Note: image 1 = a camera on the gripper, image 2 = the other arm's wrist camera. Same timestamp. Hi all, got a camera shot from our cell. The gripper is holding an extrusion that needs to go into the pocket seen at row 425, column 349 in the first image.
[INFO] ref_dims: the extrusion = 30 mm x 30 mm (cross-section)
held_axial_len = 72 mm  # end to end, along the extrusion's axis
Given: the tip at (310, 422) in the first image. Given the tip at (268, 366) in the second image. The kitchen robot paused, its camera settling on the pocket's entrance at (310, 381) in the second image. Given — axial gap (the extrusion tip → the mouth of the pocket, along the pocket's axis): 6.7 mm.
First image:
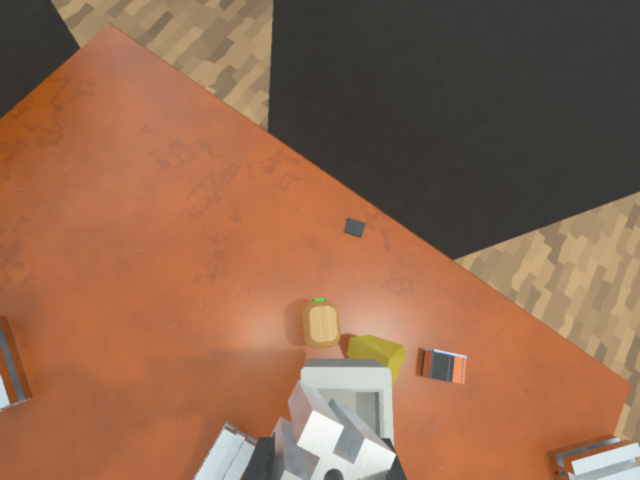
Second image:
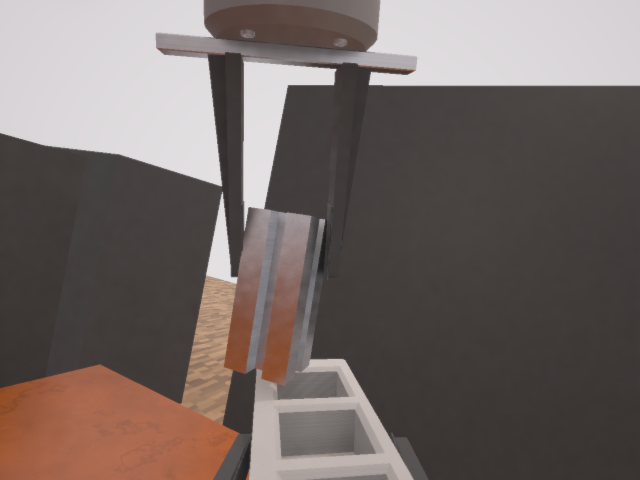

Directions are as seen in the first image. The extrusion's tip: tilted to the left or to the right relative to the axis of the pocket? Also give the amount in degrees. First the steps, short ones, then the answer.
Tip at (310, 422)
50 mm back along its center line: (324, 456)
If it were straight, that would be at (305, 455)
The difference has a component of 18.3 px to the right
At about 2.72 px/mm, that's 18.3 / 2.72 = 6.7 mm
Its back end leans asin(6.7 / 50) = 8° that way, so its tip points to the left
Final answer: Left, 8°

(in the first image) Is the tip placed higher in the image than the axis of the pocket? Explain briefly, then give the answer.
Tip at (310, 422), pocket at (349, 425)
Gap along the axis ≈ 6.7 mm
Pushed straight in, it lands at (311, 419)
Its miss has a component of 5.5 px toward the top of the picture
Scale that way ≈ 2.12 px/mm
Offset = 5.5 / 2.12 = 2.6 mm
Final answer: Yes

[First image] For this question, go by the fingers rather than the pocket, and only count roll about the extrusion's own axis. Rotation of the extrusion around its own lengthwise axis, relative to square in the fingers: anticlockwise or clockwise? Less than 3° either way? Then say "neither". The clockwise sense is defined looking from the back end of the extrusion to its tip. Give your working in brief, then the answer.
Across its tip, its midline runs from (296, 453) to (324, 393)
Square in the fingers, that would run from (310, 456) to (311, 390)
So it's rolled about 27° clockwise
Final answer: Clockwise

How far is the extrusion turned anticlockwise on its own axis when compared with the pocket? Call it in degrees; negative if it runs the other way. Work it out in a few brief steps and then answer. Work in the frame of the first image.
Across its tip, its midline runs from (296, 453) to (324, 393)
Matched to the pocket, that would run from (310, 456) to (311, 390)
So it's rolled about 27° clockwise
Final answer: -27

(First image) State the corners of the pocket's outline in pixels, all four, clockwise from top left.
(319, 392), (379, 392), (381, 459), (318, 459)

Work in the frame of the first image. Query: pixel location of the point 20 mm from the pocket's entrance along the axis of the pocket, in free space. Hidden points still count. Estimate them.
(352, 436)

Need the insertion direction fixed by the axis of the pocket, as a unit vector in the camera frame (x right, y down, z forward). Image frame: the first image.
[0.01, 0.23, 0.97]

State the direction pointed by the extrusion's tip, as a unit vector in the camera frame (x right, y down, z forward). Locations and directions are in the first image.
[-0.12, 0.23, 0.97]

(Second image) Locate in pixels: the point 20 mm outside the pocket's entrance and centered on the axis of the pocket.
(311, 339)

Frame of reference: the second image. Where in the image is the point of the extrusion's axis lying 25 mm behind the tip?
(276, 314)

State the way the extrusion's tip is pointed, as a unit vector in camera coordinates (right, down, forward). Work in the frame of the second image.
[-0.16, 0.99, 0.02]

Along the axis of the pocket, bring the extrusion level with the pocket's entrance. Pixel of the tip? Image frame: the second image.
(268, 380)
